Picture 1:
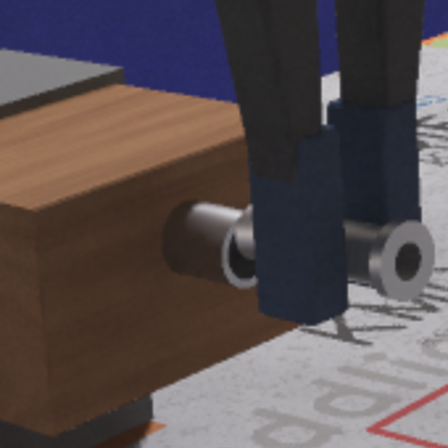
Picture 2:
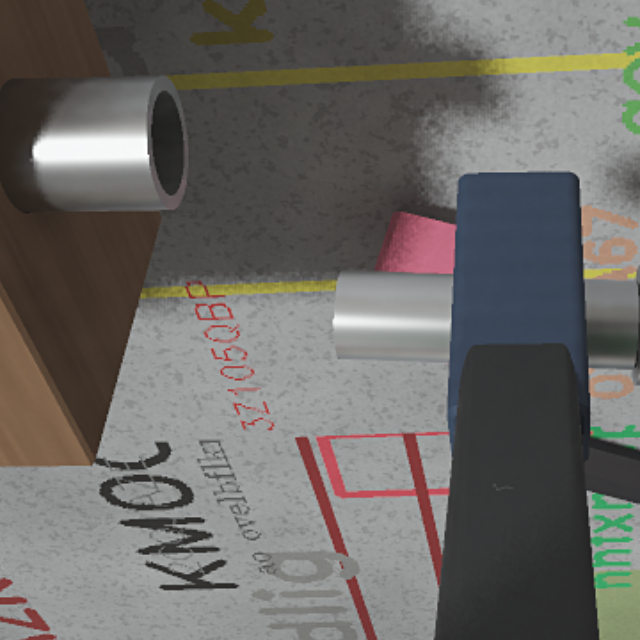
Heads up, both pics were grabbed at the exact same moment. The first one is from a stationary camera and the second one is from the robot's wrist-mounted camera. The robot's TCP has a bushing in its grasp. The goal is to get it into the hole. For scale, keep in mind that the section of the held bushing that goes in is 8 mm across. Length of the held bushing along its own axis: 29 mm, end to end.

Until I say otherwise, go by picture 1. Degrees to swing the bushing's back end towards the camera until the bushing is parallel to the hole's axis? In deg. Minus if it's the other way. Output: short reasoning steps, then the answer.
Tip at (256, 231)
20 mm back along its center line: (360, 252)
If it were straight, that would be at (365, 254)
The difference has a component of 4.9 px closer to the camera
At about 4.62 px/mm, that's 4.9 / 4.62 = 1.1 mm
Its back end leans asin(1.1 / 20) = 3° that way, so its tip points farther from the camera
So: -3
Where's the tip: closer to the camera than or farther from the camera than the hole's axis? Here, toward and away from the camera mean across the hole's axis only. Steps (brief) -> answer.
Picture 1: tip at (256, 231), hole at (248, 250)
Picture 2: tip at (341, 314), hole at (168, 143)
Let g be the gap along the axis, d the offset away from picture 1's camera, and s the offset downward in picture 1
s ≈ -3.0 mm
In picture 1 it looks 0.5 mm out along the axis: 0.75 g + 0.66 d = 0.5
In picture 2 it looks 15.4 mm across the axis (down is positive): -0.96 d - 0.29 s = 15.4
Solving: g = 14.0 mm, d = -15.1 mm
So: Closer
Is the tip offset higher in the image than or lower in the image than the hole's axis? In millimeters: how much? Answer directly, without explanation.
3.0 mm higher
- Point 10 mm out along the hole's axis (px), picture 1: (298, 261)
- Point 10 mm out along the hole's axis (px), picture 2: (283, 141)
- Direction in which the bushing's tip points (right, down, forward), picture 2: [-1.00, -0.04, 0.00]
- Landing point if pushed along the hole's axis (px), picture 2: (185, 317)
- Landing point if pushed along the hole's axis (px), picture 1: (185, 216)
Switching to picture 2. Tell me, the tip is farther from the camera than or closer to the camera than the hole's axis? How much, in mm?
2.7 mm farther
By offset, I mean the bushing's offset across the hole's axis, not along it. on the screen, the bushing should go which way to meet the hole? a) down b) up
b
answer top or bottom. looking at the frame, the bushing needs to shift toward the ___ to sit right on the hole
top
